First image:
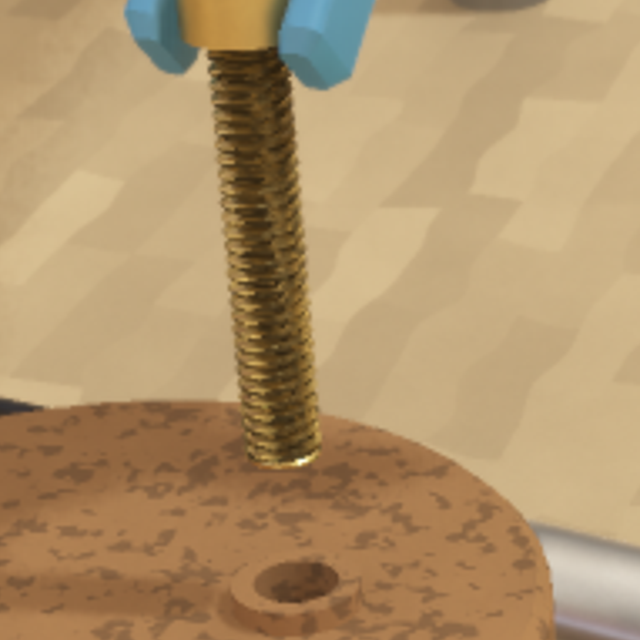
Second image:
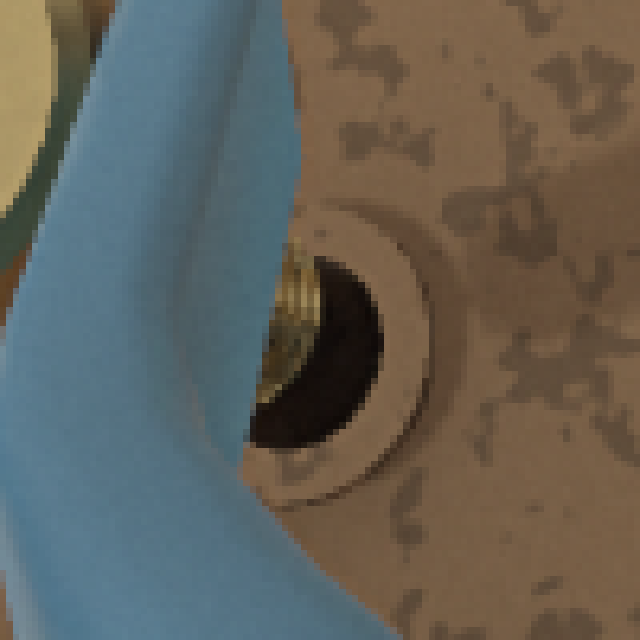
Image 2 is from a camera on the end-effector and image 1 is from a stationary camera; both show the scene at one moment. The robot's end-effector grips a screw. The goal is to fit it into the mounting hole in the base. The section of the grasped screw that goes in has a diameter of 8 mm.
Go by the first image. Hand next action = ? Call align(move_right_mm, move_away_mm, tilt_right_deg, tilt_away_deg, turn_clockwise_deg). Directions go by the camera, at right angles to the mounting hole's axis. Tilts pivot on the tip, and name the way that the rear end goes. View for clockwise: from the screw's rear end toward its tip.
align(0.1, 0.0, 0, 0, 0)

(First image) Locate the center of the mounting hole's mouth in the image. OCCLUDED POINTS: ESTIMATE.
(296, 581)

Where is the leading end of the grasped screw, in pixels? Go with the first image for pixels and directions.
(283, 453)

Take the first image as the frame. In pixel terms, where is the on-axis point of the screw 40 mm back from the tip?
(249, 73)

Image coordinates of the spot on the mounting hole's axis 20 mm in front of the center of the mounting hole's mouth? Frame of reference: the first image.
(280, 406)

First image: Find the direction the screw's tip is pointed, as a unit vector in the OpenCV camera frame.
[0.04, 0.89, 0.45]

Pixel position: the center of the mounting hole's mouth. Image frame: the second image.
(294, 350)

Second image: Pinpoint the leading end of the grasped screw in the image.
(235, 315)

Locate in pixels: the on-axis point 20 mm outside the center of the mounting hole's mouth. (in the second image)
(208, 304)

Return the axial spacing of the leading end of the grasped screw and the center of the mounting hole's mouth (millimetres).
15 mm

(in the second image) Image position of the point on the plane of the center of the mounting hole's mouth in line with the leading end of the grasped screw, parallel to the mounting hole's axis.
(295, 348)

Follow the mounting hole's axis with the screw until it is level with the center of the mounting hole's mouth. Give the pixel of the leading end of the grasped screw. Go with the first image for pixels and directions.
(295, 581)
